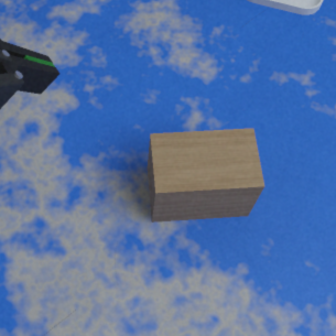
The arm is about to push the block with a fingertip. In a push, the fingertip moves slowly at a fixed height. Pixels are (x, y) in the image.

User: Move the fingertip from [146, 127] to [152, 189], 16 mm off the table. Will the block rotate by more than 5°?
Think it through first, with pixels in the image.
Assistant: In the image, it goes mostly down.
The center of mass is at [201, 176]. Projected to the push's height, it's at [198, 185].
The push's line passes left of the center of mass.
Pushing down, left of the center of mass, turns it counterclockwise.
Answer: Yes.
